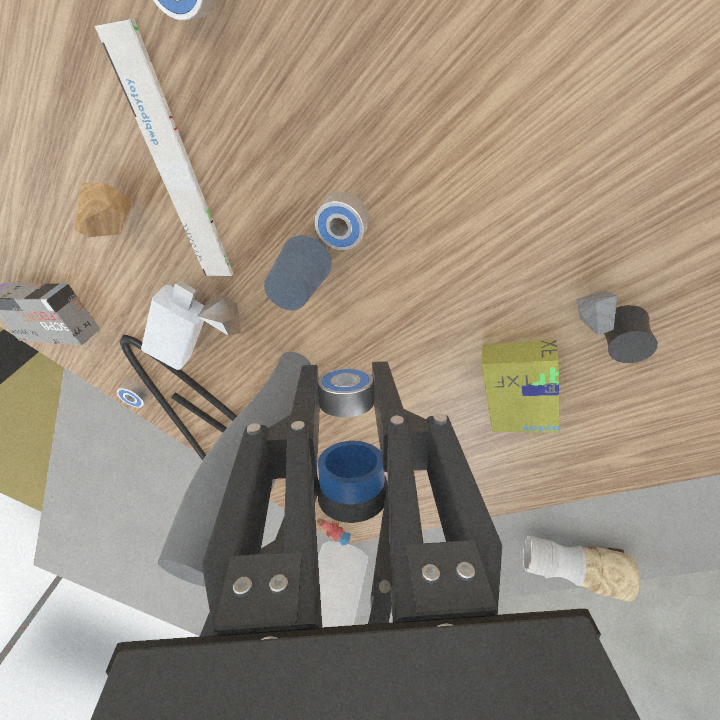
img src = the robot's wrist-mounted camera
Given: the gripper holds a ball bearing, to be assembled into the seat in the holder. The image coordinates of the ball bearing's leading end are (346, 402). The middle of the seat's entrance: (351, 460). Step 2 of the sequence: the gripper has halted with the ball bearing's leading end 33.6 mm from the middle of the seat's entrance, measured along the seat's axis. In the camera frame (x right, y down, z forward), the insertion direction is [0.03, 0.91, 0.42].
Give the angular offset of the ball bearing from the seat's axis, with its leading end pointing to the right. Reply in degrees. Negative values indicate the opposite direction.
0.0

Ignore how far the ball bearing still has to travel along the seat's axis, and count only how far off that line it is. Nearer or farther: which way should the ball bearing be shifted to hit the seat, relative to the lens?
Farther
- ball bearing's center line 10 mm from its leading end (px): (345, 382)
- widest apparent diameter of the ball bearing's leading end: 55 px
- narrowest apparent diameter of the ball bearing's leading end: 28 px
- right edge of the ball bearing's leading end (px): (374, 401)
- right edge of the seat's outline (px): (377, 458)
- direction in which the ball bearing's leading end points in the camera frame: [0.03, 0.91, 0.42]
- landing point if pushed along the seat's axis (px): (349, 463)
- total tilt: 0.0°
